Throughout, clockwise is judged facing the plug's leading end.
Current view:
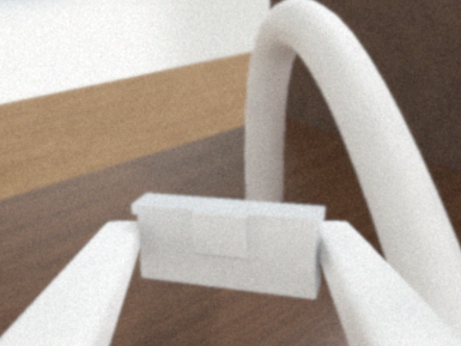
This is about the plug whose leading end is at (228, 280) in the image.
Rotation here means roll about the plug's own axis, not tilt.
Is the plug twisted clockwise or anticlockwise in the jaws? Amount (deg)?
anticlockwise, 18°
